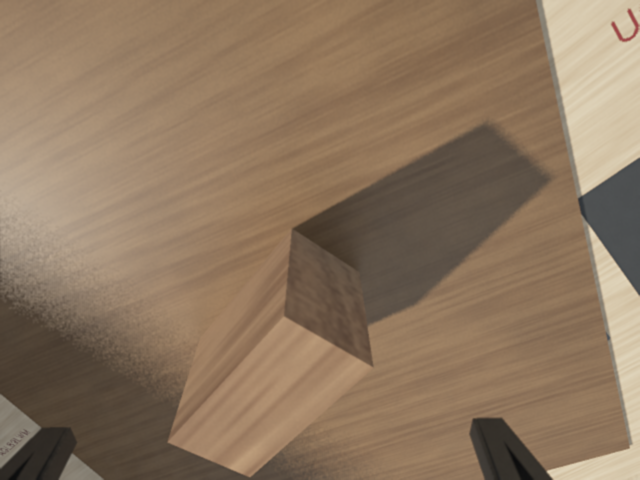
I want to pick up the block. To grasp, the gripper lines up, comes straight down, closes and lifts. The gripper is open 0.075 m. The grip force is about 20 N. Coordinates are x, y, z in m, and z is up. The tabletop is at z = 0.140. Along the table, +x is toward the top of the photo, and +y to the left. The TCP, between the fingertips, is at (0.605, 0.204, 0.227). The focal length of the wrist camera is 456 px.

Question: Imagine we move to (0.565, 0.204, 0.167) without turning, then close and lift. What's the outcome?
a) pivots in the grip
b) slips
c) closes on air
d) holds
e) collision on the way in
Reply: d
